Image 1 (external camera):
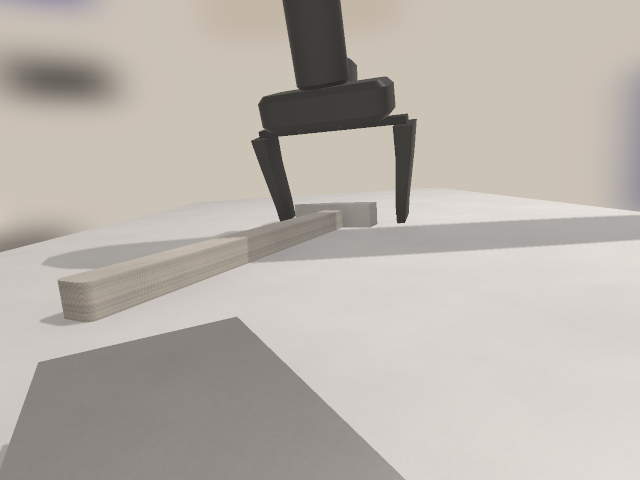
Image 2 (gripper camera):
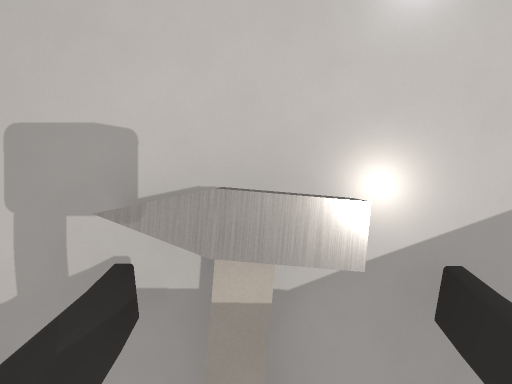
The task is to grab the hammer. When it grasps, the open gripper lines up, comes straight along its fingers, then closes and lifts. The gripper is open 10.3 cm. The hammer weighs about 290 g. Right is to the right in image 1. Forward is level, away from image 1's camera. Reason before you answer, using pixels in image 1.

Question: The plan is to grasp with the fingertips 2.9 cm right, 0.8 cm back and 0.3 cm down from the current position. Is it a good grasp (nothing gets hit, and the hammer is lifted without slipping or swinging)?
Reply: Open fingertips: (321, 222) and (435, 221)
Their height above the table: 0.6 cm
Way in: a finger hits the hammer at (311, 214).
Answer: No.
